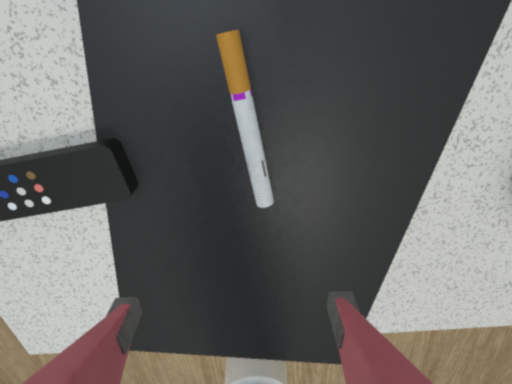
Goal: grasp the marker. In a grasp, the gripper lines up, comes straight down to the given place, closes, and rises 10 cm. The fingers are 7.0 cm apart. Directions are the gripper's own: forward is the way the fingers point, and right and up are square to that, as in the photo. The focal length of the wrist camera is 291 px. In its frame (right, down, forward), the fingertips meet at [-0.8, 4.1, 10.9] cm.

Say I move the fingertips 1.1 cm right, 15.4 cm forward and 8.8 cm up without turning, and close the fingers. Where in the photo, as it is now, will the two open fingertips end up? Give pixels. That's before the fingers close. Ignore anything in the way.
[204, 34] and [305, 31]

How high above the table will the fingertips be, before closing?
0.8 cm

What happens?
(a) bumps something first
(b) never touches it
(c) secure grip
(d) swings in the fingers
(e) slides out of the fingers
c

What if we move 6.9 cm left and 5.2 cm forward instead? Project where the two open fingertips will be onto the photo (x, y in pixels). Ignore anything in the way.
[44, 228] and [175, 224]

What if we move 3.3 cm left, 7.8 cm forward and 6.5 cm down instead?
[151, 280] and [249, 277]
